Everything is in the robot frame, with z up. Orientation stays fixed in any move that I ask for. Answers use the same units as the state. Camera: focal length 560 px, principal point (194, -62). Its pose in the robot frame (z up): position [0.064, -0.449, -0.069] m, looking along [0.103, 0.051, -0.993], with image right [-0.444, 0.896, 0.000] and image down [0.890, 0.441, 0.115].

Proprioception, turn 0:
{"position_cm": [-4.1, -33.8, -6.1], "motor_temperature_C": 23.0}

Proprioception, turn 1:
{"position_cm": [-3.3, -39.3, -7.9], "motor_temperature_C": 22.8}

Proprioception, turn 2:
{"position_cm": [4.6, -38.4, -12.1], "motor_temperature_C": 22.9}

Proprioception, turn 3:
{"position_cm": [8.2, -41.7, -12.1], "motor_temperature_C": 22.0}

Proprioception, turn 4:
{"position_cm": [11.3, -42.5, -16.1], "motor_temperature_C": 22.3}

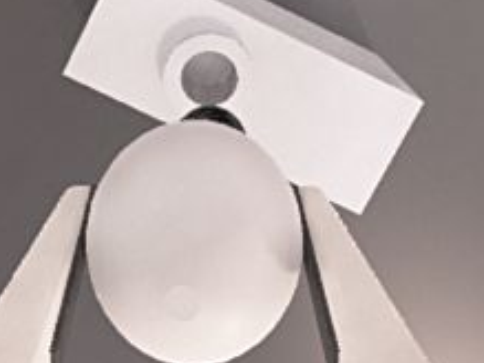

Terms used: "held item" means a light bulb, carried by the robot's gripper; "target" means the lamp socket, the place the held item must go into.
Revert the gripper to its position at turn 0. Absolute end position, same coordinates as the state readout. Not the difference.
[-4.1, -33.8, -6.1]
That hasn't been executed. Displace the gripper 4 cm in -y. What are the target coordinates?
[11.3, -46.5, -16.1]
